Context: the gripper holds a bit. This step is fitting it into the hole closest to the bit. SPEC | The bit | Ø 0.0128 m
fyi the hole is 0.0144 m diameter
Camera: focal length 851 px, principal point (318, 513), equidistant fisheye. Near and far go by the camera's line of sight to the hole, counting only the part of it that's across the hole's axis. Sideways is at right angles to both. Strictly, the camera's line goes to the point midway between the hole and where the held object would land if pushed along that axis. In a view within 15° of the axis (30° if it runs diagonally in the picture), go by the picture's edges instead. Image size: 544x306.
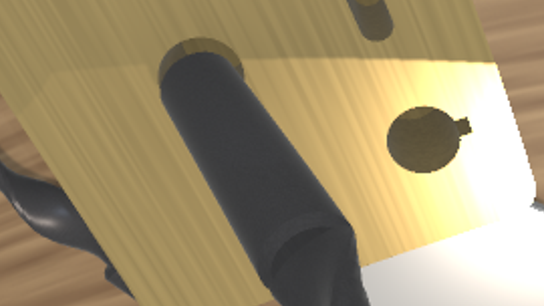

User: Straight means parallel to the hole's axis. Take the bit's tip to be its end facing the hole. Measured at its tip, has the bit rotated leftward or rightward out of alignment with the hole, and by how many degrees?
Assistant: Leftward, 24.0°
